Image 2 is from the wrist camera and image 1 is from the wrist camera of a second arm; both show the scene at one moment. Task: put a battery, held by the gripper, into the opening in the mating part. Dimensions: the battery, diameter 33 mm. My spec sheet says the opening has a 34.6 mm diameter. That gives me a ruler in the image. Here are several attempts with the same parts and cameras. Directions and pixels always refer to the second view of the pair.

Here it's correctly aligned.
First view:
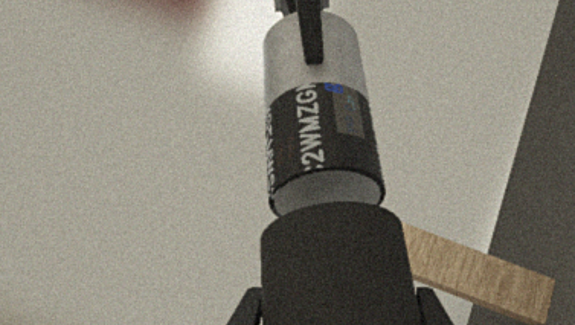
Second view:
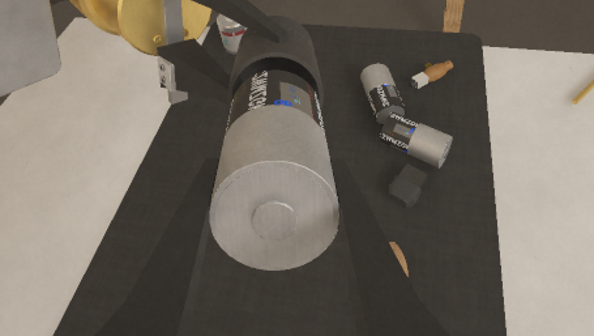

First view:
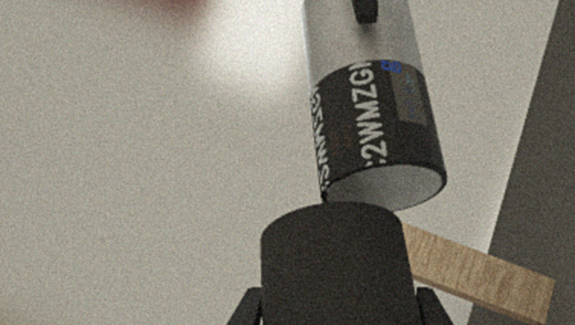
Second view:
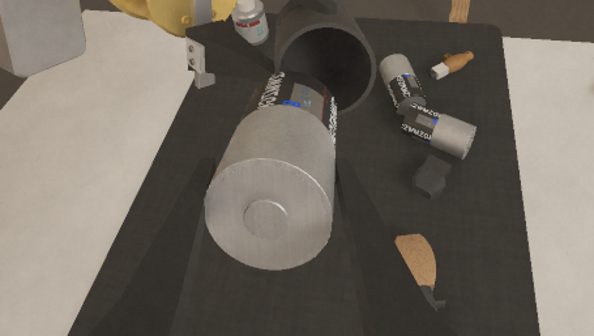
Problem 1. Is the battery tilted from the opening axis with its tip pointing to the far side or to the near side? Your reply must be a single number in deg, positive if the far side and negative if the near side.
2

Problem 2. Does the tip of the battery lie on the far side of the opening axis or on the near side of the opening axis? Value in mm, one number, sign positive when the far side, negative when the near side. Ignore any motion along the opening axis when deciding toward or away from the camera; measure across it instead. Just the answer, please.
11.8
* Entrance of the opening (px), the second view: [325, 71]
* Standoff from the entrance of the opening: 5.6 mm
